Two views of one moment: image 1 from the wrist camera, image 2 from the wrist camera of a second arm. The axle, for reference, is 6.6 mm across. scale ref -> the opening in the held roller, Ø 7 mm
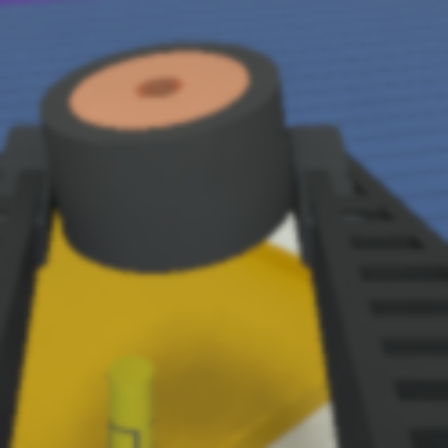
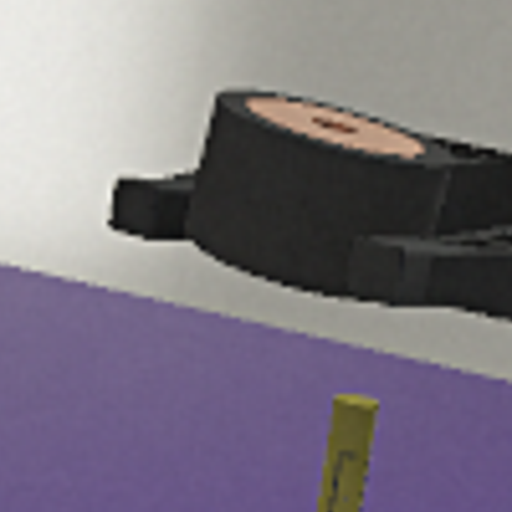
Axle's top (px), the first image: (130, 370)
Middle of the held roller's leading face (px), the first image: (178, 211)
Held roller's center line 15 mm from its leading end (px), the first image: (163, 117)
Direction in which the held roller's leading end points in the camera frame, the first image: [0.14, 0.95, 0.28]
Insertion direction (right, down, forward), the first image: [0.00, 0.96, 0.27]
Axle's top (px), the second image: (356, 400)
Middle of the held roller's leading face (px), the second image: (299, 261)
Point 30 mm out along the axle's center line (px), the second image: (389, 195)
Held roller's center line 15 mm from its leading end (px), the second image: (327, 158)
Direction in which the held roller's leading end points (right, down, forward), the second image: [-0.25, 0.89, 0.37]
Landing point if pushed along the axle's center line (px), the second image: (279, 394)
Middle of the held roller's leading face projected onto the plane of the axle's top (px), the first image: (178, 329)
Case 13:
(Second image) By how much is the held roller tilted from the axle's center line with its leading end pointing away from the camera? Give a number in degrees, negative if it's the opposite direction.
3.9
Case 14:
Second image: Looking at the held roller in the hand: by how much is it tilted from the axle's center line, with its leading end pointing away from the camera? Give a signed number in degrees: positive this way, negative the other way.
3.9
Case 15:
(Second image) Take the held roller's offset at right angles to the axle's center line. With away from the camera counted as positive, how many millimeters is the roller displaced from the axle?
-4.1 mm
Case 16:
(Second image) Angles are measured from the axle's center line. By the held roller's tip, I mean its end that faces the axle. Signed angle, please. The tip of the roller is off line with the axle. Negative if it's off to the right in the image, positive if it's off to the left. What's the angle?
6.8°
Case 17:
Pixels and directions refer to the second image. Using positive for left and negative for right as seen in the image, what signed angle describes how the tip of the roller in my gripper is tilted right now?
6.8°
